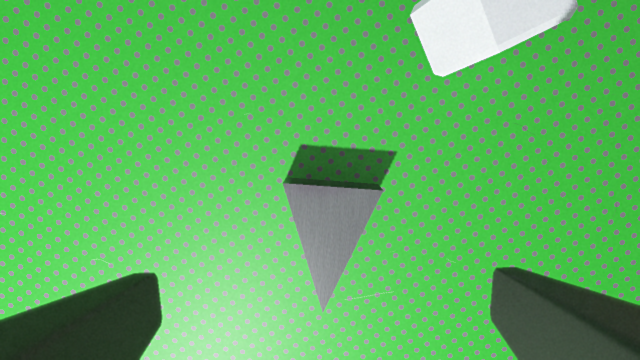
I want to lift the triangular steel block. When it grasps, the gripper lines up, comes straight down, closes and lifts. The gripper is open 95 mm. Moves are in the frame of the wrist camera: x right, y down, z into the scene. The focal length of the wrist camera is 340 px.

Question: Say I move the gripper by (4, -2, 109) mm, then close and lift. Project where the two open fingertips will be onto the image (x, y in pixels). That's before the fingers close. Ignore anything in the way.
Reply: (251, 232) and (408, 229)

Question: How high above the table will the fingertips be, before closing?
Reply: 7 mm

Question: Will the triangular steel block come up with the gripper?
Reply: Yes
